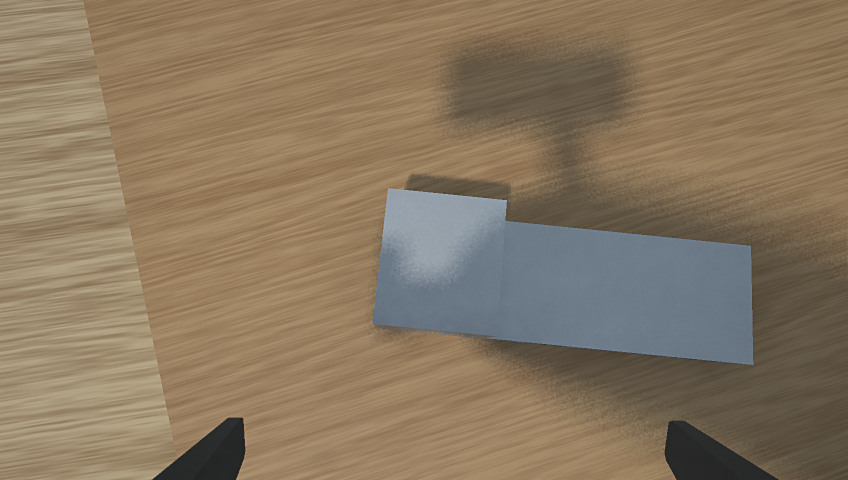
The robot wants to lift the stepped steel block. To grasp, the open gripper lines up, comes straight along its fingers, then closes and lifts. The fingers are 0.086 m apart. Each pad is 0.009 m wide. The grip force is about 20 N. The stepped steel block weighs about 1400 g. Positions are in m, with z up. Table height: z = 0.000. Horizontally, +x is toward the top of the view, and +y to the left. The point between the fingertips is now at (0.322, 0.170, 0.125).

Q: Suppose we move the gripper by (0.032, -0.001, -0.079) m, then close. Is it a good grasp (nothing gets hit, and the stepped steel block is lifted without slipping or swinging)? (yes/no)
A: no

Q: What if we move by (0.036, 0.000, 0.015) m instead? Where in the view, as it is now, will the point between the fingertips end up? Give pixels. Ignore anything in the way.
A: (462, 248)

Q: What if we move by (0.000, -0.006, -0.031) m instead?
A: (470, 417)

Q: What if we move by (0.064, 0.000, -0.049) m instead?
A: (441, 197)
